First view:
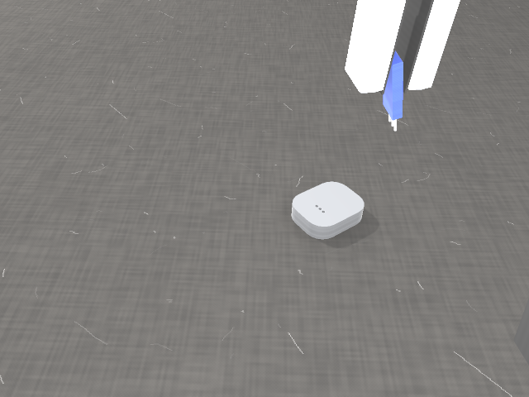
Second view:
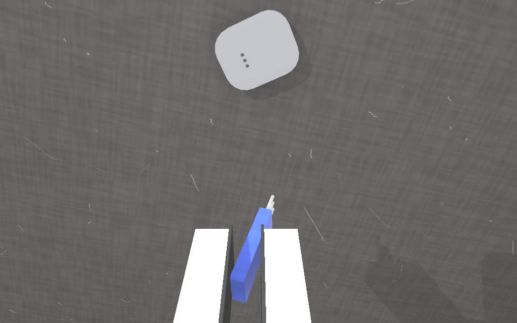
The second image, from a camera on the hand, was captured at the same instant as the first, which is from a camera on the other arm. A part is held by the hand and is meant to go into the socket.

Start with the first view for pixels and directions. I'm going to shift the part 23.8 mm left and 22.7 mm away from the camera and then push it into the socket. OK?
Not yet. Swing the part's tail end 10 degrees right and 16 degrees away from the camera, pivoting on its tip. Roll it 24 degrees counterclockwise, as seen from its tail end. Then make that move, and guide it straight in.

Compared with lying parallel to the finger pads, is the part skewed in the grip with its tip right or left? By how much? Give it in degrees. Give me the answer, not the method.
Right, 17 degrees
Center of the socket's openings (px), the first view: [320, 208]
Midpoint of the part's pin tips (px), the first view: [392, 125]
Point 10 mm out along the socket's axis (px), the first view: [322, 193]
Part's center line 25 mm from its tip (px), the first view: [392, 71]
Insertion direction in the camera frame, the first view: [-0.01, 0.76, 0.65]
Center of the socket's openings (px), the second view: [244, 60]
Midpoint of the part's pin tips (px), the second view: [272, 202]
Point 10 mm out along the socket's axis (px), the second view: [243, 65]
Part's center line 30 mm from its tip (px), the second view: [239, 286]
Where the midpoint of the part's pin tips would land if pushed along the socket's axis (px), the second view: [271, 127]
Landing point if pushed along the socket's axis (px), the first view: [365, 249]

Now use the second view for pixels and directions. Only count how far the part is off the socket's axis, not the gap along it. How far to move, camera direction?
29.3 mm toward the camera.

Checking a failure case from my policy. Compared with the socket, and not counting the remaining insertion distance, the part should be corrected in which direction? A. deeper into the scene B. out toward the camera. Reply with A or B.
B
